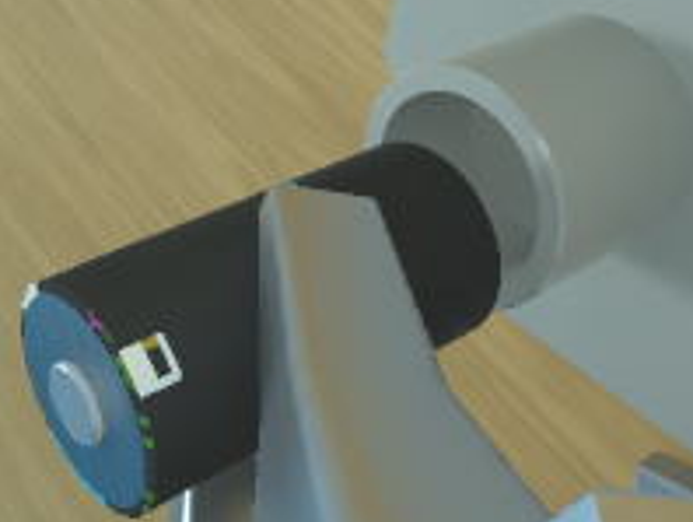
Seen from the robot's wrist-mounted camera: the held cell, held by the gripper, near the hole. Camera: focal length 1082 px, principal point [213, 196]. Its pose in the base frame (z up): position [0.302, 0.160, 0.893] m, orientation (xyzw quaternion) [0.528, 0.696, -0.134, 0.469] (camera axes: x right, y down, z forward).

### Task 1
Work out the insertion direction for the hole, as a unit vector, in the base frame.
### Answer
[0.00, 0.00, -1.00]

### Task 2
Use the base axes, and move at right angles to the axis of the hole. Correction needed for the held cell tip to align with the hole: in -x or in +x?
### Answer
-x

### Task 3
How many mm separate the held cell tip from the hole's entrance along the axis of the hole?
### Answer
9.2 mm

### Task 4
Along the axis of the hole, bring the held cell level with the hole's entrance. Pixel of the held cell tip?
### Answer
[469, 216]

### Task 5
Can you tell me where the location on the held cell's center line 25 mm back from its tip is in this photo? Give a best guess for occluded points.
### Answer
[269, 311]

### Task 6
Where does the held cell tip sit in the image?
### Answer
[420, 239]

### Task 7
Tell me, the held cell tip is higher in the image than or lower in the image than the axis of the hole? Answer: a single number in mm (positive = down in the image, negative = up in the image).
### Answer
3.8

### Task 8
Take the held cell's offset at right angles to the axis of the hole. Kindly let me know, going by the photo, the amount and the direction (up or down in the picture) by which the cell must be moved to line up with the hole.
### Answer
Up, 3.8 mm

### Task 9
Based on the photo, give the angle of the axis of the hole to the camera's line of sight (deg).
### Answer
47

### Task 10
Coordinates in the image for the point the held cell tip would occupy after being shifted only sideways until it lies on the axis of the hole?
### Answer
[404, 212]

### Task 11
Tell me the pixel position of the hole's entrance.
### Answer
[453, 190]

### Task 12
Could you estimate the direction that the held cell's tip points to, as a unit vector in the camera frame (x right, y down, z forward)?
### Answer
[0.79, -0.31, 0.52]

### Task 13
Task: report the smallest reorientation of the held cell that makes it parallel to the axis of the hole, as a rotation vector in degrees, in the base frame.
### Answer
[0, 0, 0]

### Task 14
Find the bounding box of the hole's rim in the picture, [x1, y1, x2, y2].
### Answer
[379, 90, 539, 287]
